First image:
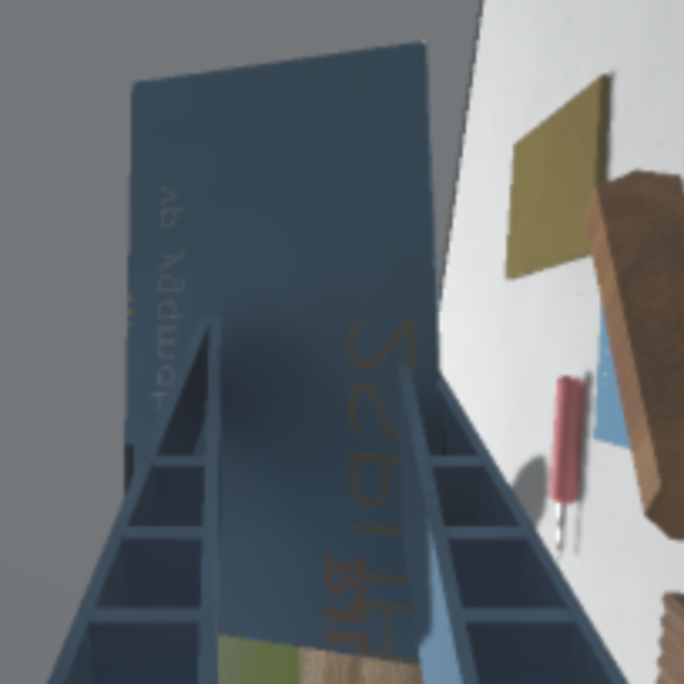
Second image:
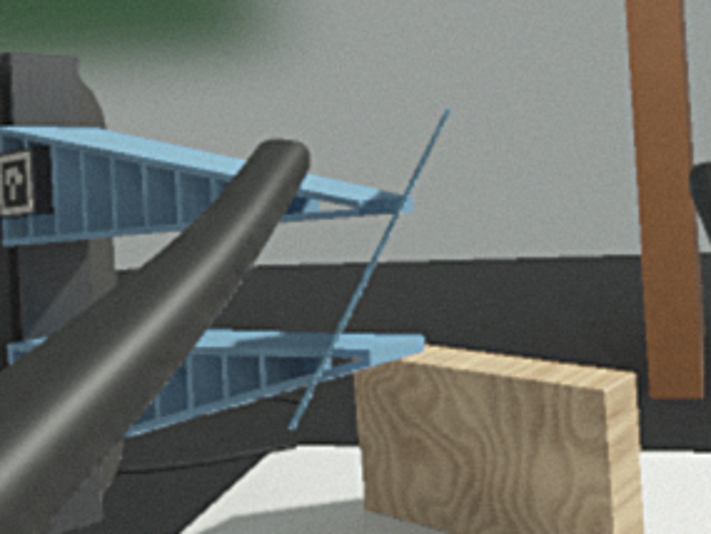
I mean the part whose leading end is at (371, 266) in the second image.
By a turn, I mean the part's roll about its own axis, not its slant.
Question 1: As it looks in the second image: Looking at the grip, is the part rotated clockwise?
yes
